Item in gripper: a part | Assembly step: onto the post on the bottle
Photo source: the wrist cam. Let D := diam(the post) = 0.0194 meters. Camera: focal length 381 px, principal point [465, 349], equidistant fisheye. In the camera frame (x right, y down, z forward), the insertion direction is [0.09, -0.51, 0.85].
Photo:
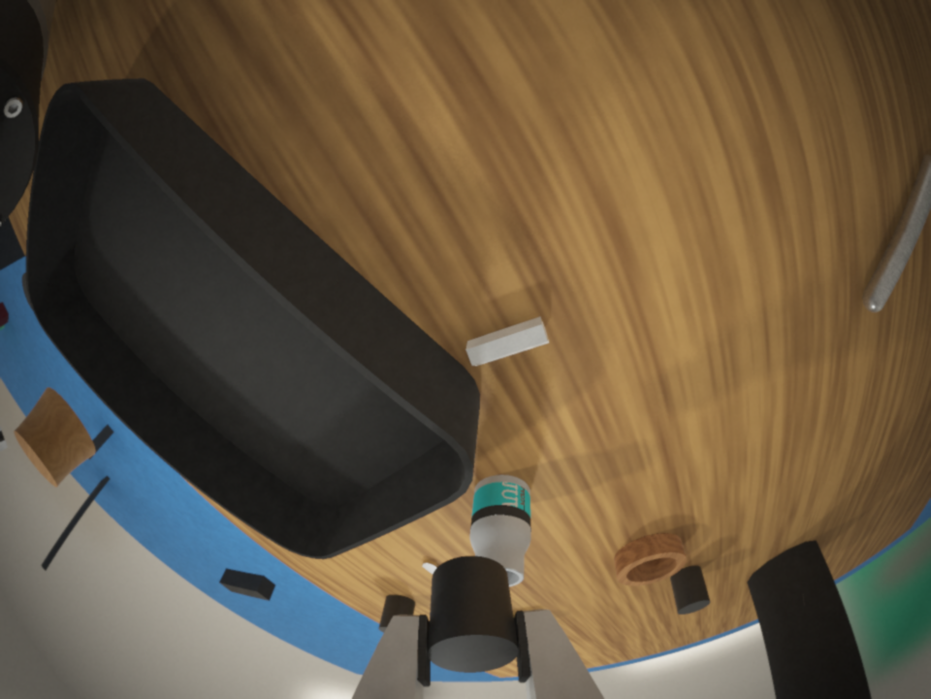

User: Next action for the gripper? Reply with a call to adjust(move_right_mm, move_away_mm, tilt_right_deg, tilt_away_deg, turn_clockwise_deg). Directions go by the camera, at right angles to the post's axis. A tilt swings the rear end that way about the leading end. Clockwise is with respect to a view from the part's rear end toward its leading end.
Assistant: adjust(9.9, 25.3, -7, 14, 0)
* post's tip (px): [498, 578]
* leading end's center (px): [469, 579]
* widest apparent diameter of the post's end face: 50 px
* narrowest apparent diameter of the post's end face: 20 px
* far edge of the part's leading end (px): [470, 599]
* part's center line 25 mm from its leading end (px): [472, 645]
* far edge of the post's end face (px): [497, 587]
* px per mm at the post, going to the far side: 1.0
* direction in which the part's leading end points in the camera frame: [-0.02, -0.29, 0.96]
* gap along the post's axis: 12.6 mm
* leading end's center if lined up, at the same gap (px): [497, 607]
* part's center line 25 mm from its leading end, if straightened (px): [462, 652]
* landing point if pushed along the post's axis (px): [473, 546]
